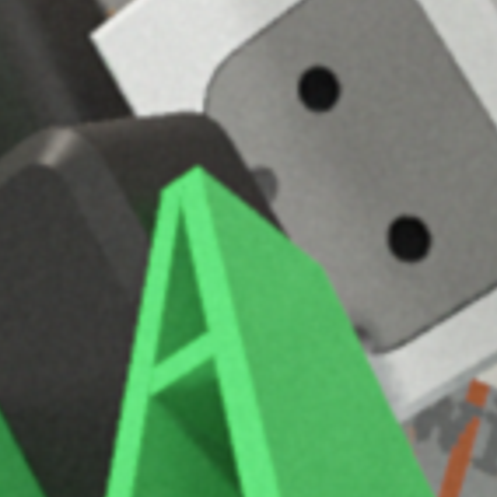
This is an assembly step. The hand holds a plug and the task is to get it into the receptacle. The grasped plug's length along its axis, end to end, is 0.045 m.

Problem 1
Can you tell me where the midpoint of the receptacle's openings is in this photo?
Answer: [363, 163]
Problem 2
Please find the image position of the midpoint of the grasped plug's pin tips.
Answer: [308, 263]
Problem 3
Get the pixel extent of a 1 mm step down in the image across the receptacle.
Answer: 9.3
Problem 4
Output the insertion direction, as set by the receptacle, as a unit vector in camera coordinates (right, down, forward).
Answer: [0.44, -0.05, 0.89]
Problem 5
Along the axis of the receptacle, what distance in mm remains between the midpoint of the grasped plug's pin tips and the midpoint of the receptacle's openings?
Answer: 9 mm
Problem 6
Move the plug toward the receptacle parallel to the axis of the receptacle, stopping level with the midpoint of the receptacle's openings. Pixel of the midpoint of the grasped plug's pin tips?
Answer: [346, 250]
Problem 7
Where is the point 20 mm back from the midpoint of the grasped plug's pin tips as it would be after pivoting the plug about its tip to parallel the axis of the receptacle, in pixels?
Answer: [213, 296]
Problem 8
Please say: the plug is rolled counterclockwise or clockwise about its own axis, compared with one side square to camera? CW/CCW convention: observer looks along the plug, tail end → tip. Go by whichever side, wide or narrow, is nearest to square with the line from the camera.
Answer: Counterclockwise
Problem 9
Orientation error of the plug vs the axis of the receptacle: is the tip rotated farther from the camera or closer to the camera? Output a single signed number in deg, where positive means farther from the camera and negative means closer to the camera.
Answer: 0
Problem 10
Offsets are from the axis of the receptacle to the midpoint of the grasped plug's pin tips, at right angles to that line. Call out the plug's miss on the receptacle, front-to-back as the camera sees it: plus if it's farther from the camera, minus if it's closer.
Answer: +5 mm
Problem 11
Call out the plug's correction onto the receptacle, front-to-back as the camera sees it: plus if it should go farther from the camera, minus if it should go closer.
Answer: -5 mm
